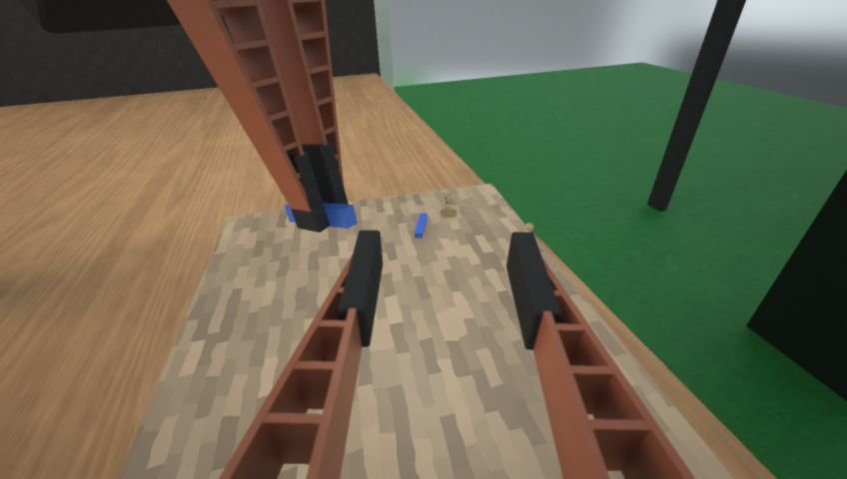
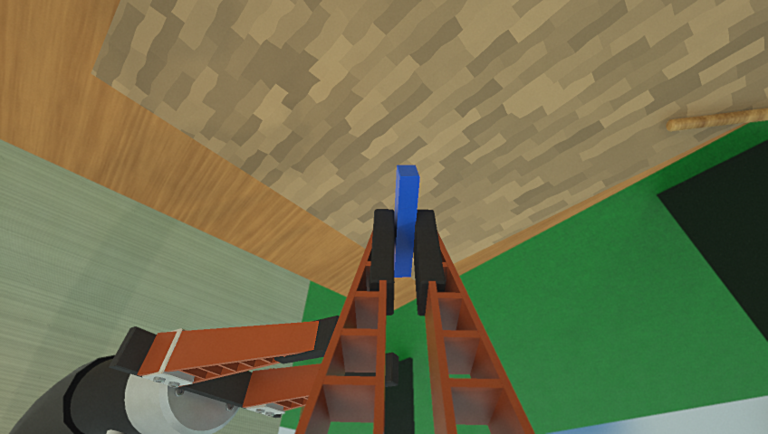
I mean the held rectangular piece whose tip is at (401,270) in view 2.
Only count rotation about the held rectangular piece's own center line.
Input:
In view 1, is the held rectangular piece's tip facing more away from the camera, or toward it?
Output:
Toward
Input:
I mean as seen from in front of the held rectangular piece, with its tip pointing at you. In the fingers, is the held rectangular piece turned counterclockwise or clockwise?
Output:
Clockwise
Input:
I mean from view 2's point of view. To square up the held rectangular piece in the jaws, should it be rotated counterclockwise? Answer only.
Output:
No
